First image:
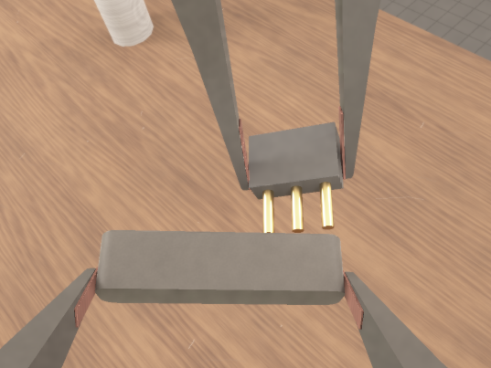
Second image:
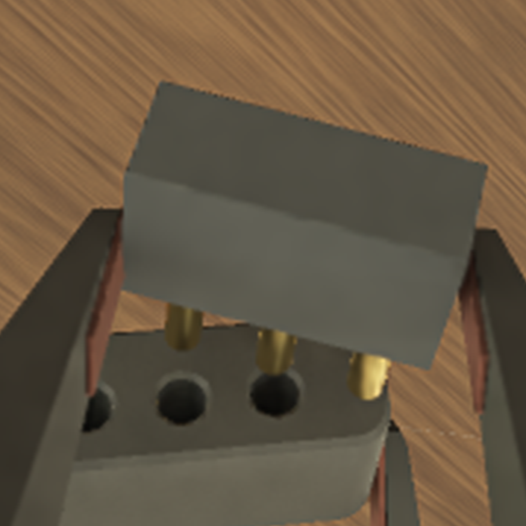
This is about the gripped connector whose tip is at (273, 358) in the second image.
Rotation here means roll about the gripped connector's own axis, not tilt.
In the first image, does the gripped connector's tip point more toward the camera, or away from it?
Toward
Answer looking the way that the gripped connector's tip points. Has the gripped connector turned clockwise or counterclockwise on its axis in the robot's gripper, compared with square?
Clockwise
